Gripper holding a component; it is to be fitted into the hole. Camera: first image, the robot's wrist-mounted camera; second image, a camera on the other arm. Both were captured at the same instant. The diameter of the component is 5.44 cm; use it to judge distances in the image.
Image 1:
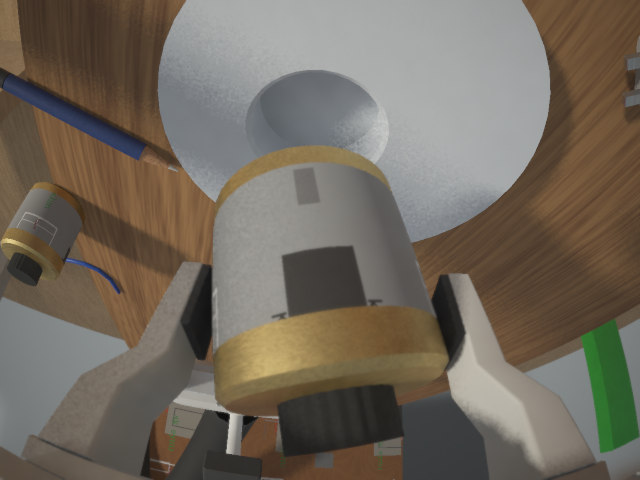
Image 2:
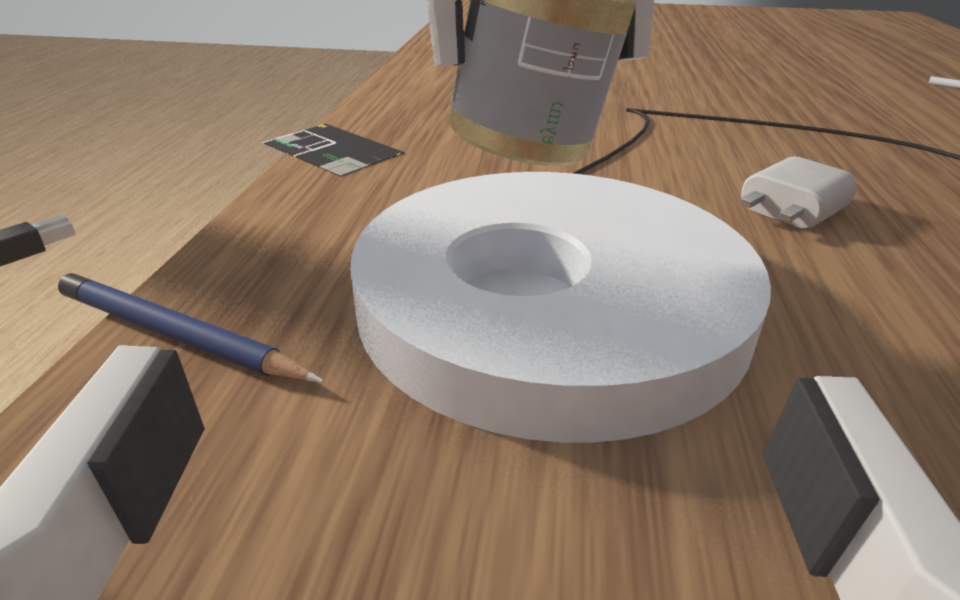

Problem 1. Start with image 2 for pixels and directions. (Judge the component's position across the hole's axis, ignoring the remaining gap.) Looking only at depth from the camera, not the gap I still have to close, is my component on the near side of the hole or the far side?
It's on the far side.
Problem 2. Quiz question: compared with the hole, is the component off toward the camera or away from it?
Away from it
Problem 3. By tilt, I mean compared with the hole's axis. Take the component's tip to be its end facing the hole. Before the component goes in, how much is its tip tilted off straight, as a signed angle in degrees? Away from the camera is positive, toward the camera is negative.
-3°
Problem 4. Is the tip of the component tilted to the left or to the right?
The tip is tilted to the left.
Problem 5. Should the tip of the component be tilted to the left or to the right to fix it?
The tip should be tilted to the right.
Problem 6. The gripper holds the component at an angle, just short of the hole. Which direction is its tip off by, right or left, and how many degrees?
Left, 11 degrees
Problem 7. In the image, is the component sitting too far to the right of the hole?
No
